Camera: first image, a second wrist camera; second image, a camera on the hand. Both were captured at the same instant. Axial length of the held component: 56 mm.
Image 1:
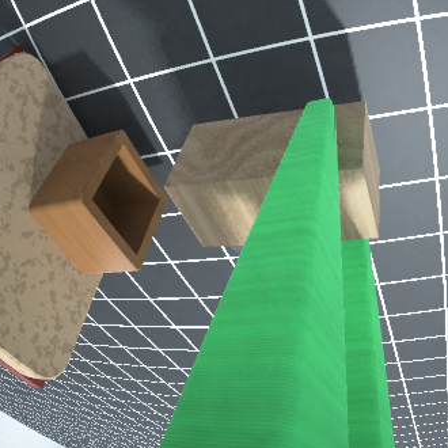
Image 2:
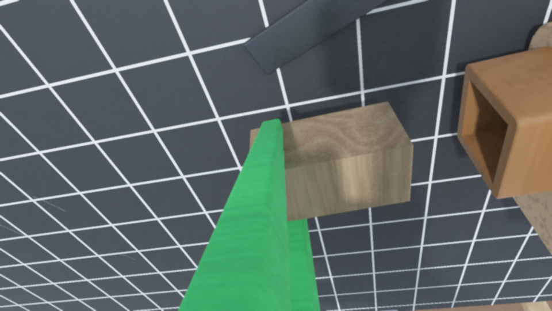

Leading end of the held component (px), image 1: x=197, y=185
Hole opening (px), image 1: x=129, y=199
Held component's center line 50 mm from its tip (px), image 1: x=352, y=171
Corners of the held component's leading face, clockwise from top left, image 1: x=193, y=124, x=224, y=184, x=203, y=246, x=163, y=186
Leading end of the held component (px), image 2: x=398, y=150
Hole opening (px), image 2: x=481, y=131
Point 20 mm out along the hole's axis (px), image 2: x=423, y=141
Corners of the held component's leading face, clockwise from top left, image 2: x=387, y=101, x=413, y=145, x=409, y=201, x=388, y=154
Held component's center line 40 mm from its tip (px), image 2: x=297, y=169
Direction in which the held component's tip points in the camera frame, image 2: [0.97, -0.19, -0.12]
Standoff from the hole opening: 29 mm
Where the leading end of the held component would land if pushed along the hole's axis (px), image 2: x=481, y=135
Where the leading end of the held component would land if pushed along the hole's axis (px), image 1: x=126, y=198
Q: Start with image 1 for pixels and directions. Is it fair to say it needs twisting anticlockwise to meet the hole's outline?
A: No
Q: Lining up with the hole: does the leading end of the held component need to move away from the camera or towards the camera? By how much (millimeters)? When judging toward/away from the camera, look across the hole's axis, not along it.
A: Away, 2 mm
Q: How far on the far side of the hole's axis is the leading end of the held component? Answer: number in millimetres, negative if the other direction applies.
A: -2
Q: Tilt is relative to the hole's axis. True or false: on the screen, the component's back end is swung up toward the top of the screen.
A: False
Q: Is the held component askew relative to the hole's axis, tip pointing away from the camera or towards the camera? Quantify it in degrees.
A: Away, 1°
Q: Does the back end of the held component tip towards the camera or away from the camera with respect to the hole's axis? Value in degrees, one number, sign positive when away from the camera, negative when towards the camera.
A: -1
